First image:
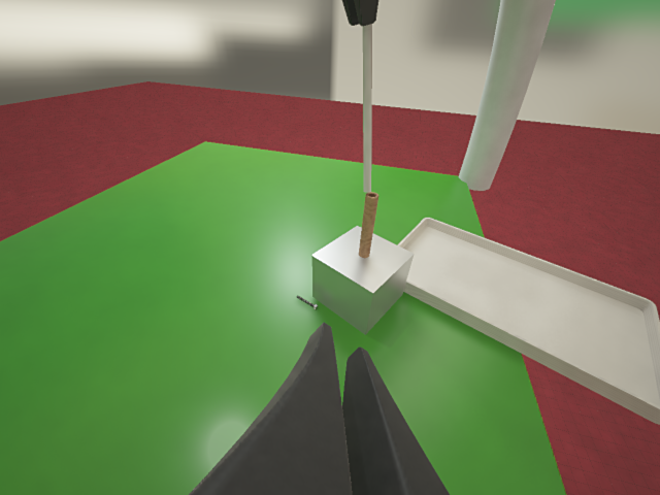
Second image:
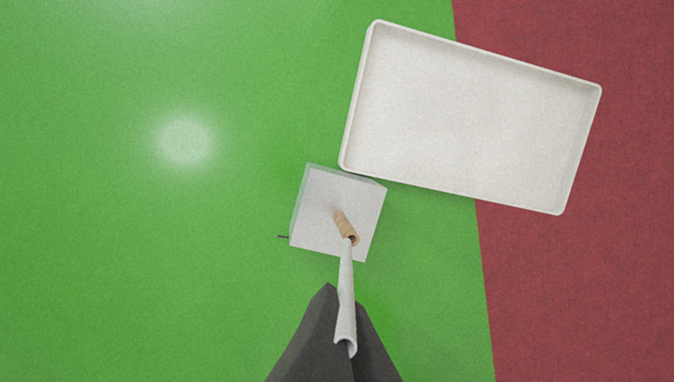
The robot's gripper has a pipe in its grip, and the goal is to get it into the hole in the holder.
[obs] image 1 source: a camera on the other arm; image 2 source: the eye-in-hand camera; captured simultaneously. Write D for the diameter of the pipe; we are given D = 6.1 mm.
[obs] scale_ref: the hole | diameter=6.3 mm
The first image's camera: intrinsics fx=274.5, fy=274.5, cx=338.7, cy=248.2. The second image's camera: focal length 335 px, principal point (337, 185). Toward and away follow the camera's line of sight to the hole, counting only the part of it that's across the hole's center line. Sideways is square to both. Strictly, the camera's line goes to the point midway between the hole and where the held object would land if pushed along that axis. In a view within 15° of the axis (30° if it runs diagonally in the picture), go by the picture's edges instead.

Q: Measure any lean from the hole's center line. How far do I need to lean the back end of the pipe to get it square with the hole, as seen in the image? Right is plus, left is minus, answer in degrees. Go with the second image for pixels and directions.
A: 4.7°
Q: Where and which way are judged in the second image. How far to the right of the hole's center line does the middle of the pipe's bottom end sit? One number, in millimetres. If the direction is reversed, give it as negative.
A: -3.9
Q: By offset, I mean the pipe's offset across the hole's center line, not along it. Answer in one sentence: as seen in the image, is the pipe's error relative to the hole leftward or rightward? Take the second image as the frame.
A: Its error is leftward.
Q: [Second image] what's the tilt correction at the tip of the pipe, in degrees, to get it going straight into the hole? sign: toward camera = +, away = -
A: +12.2°
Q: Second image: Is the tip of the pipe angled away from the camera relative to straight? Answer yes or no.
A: yes
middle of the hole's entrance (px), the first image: (372, 194)
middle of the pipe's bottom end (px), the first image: (367, 191)
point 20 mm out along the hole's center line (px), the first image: (375, 170)
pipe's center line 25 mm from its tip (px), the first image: (367, 158)
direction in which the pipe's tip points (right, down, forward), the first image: [0.05, 0.89, 0.45]
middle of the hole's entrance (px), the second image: (351, 239)
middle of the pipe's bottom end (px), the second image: (346, 242)
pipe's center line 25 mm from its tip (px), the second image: (346, 250)
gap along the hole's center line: 2.3 mm
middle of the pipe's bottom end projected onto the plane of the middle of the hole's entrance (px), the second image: (346, 241)
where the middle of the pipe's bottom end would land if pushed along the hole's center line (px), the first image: (367, 194)
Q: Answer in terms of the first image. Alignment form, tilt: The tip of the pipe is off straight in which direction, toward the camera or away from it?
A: The tip is off straight by 11.0° toward the camera.
